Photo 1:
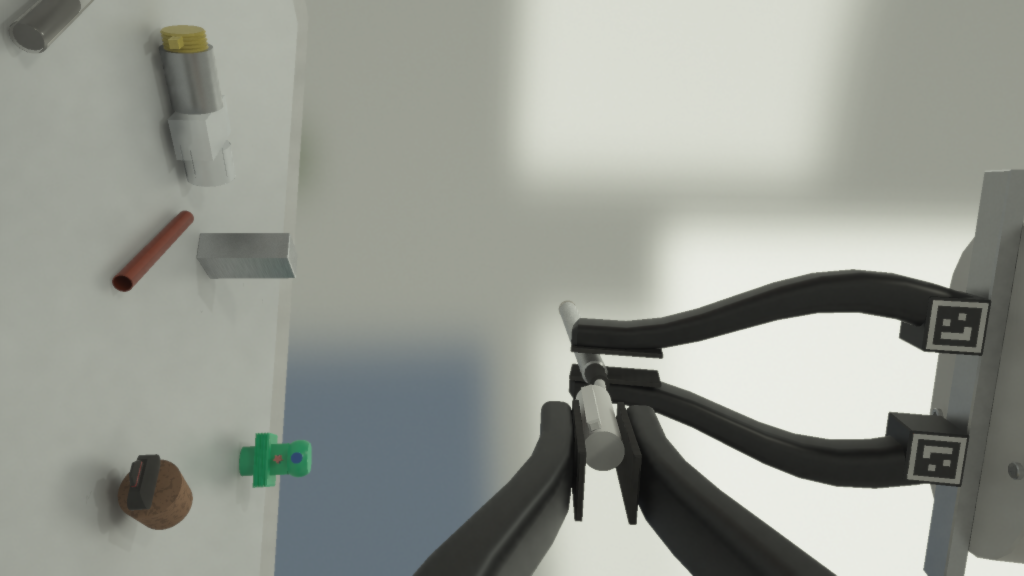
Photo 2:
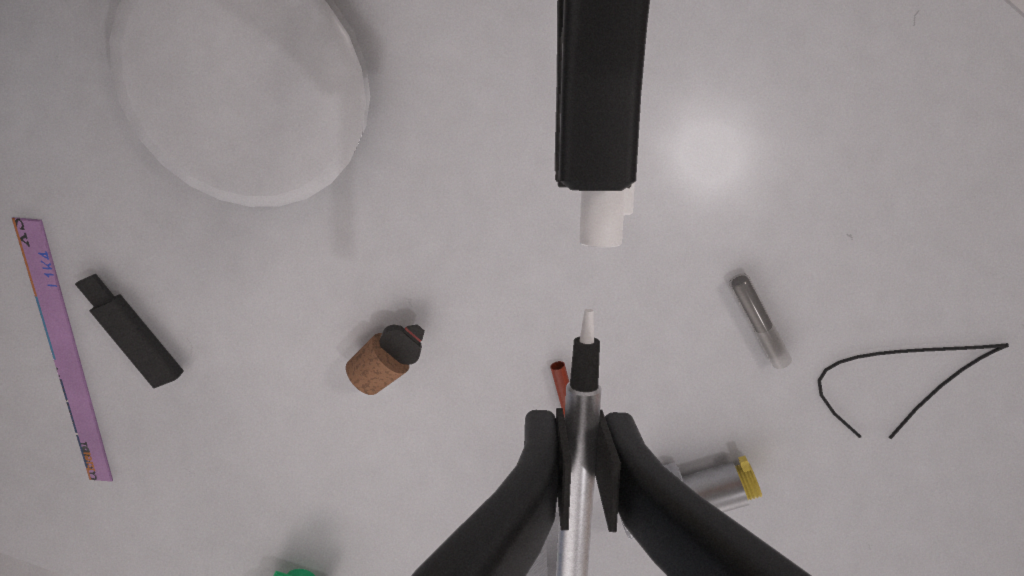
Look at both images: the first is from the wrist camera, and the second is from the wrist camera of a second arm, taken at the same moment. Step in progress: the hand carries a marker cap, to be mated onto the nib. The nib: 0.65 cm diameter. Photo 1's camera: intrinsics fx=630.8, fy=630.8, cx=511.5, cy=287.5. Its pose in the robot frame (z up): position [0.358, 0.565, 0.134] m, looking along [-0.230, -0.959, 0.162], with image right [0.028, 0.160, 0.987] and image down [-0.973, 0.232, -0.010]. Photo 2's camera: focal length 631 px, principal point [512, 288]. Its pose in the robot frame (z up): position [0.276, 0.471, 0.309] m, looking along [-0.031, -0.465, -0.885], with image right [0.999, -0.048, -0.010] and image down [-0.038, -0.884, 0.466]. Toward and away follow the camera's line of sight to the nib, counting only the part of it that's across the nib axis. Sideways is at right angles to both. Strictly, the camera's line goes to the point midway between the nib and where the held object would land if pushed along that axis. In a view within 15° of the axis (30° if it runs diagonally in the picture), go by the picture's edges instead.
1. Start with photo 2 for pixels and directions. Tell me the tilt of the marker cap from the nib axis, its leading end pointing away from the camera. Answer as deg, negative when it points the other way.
-3

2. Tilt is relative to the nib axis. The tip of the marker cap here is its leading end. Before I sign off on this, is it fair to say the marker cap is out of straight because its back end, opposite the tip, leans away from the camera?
Yes

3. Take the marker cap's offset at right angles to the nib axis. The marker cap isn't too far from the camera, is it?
Yes, it is.
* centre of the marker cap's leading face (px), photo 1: [593, 401]
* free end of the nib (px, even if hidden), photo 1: [603, 392]
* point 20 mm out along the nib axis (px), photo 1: [613, 417]
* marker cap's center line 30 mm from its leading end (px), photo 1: [602, 449]
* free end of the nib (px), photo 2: [588, 310]
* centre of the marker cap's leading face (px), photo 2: [600, 243]
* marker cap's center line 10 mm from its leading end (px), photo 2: [602, 198]
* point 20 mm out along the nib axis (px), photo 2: [594, 221]
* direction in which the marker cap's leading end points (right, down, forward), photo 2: [-0.01, 0.96, 0.27]
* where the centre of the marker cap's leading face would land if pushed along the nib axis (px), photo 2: [596, 303]
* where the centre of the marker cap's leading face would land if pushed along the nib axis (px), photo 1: [586, 384]

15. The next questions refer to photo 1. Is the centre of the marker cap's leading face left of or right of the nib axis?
left

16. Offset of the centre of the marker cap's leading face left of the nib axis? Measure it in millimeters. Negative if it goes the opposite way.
+3.5
